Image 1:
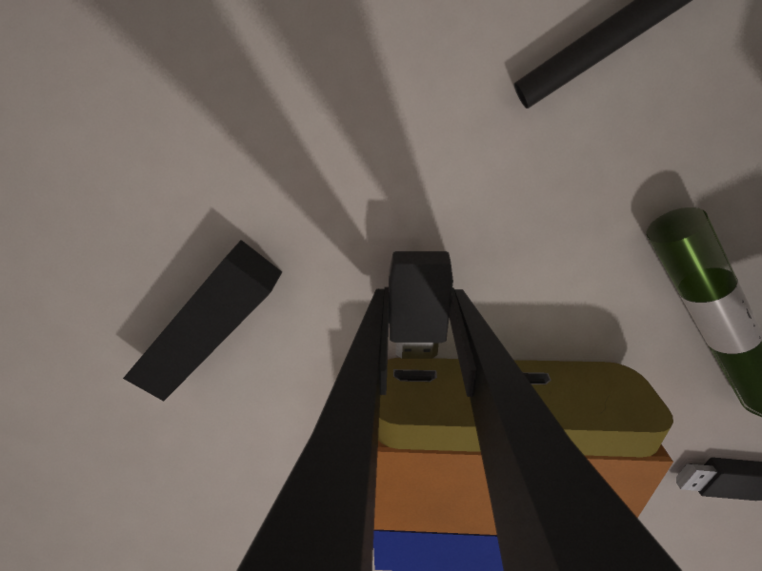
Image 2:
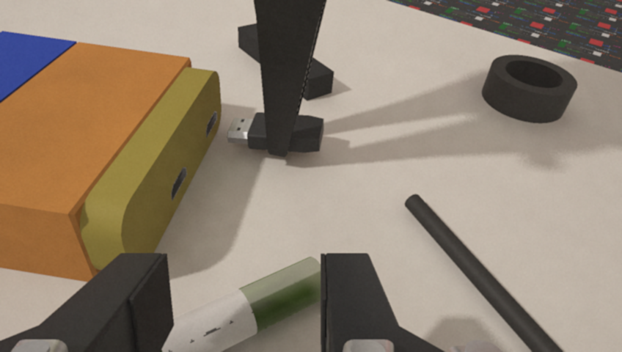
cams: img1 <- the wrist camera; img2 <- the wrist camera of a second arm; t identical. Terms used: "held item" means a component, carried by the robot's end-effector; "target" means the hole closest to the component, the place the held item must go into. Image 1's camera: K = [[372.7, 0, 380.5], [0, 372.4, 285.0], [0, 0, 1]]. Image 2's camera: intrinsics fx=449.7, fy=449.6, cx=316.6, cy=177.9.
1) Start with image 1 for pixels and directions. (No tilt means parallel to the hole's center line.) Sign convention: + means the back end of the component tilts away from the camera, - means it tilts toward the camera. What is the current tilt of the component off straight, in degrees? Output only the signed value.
-5
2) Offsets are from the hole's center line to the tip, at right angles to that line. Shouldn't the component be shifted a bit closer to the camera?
Yes
